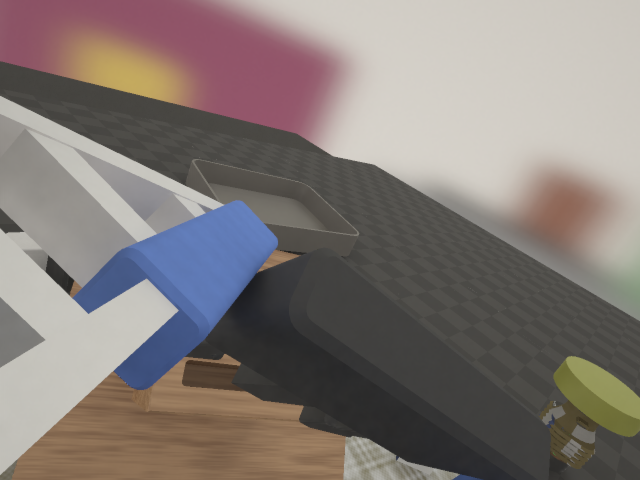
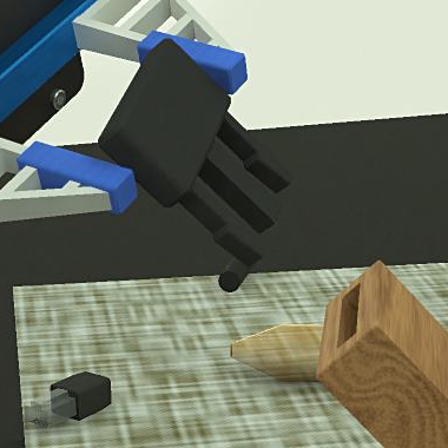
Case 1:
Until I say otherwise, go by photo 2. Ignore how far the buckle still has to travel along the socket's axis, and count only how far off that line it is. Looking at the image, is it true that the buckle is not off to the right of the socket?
No

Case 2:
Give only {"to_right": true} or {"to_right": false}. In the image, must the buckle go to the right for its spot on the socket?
{"to_right": false}

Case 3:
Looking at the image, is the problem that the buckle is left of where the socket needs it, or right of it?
It's right of it.

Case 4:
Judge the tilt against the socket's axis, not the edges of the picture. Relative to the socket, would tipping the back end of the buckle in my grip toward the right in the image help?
Yes

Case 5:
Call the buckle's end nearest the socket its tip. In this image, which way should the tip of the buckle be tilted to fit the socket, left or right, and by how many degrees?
Left, 2 degrees

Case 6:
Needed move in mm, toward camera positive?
9.8 mm

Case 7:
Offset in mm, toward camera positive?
-9.8 mm

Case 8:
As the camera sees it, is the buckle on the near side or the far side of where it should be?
the far side

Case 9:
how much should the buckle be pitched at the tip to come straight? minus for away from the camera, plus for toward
+9°

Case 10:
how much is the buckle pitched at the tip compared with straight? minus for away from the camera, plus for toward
-9°

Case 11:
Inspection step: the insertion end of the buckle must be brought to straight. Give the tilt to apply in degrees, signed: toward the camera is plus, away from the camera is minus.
9°
